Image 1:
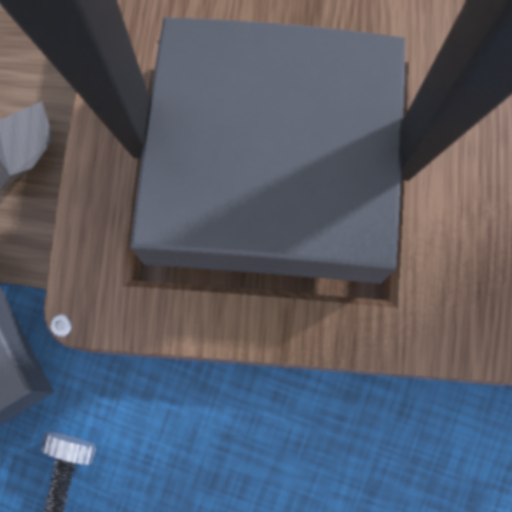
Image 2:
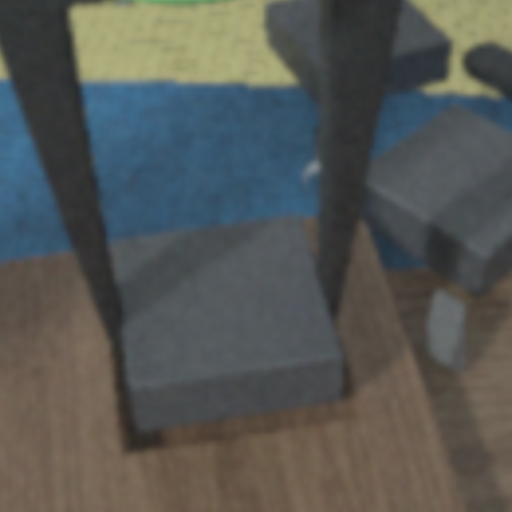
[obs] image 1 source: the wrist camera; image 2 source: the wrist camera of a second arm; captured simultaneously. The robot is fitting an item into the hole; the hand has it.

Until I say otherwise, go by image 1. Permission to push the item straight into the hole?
Yes. It's lined up and straight, so push it straight in.
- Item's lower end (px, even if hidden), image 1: (272, 162)
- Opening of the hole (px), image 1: (271, 163)
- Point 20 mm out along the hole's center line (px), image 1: (273, 135)
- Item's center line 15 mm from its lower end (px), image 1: (273, 141)
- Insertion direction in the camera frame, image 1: [-0.05, 0.02, 1.00]
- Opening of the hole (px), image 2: (225, 345)
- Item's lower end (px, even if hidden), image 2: (224, 342)
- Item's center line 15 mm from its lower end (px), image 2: (221, 309)
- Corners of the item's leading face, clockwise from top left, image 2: (122, 288), (298, 263), (337, 400), (140, 431)
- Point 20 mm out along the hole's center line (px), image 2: (221, 300)
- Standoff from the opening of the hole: 1 mm
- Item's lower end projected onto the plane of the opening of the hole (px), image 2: (224, 345)
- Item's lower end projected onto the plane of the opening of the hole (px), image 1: (272, 164)

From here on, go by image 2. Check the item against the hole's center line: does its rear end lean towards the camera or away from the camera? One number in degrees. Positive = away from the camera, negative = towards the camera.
0
